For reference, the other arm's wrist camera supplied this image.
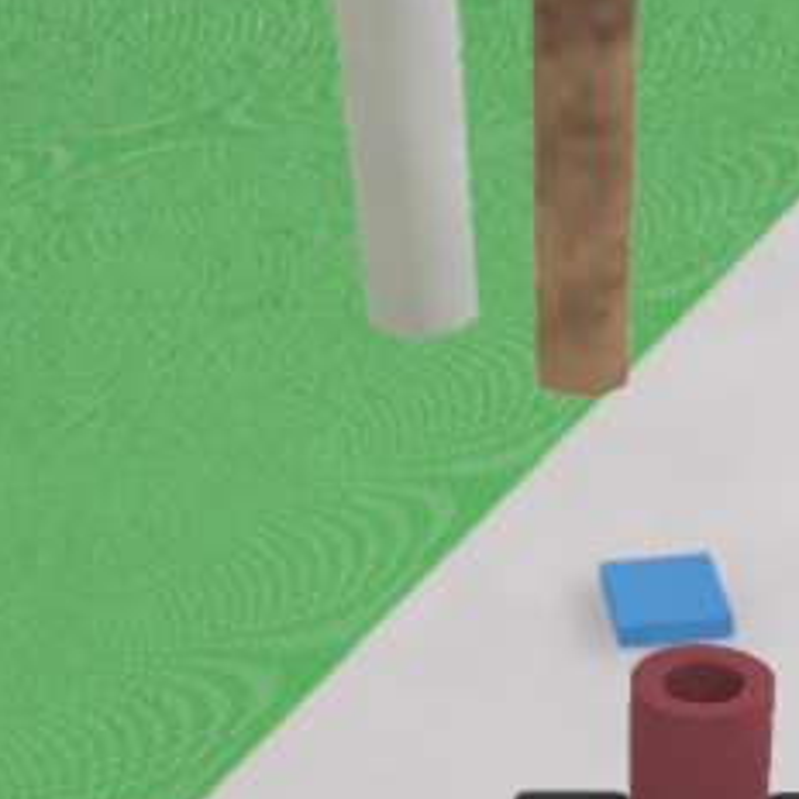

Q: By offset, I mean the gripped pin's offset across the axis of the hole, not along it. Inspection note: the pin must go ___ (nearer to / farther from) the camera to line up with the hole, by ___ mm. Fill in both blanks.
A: Farther from, 4.3 mm
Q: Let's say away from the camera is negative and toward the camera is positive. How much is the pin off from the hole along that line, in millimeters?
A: +4.3 mm
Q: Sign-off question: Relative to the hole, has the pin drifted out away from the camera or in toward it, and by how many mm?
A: In toward the camera, 4.3 mm
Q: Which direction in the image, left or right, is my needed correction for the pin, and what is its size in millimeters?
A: Right, 9.8 mm
